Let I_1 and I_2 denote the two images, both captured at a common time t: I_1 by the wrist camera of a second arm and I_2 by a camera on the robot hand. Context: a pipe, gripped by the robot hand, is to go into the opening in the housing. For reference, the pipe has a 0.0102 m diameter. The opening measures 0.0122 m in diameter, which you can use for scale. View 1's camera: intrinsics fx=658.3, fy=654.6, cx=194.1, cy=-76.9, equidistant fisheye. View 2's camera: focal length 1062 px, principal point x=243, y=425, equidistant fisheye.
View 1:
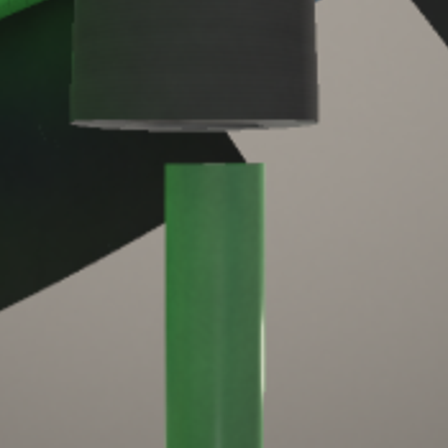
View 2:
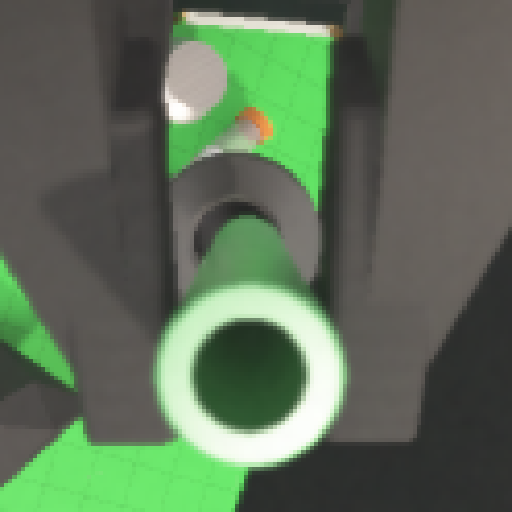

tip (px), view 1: x=214, y=163
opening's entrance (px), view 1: x=194, y=126
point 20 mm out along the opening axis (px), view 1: x=194, y=315
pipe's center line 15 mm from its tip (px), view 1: x=215, y=303
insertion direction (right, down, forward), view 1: [0.00, -0.94, 0.35]
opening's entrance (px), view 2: x=234, y=241
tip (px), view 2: x=248, y=252
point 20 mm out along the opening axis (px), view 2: x=232, y=250
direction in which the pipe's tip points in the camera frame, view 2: [0.00, -0.23, 0.97]
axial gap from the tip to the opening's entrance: 3.9 mm
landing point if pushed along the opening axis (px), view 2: x=248, y=250
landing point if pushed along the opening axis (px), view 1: x=214, y=126

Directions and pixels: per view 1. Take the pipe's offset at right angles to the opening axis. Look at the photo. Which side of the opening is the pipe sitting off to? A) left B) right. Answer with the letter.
B

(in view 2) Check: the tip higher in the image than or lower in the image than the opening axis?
lower

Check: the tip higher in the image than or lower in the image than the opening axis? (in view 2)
lower
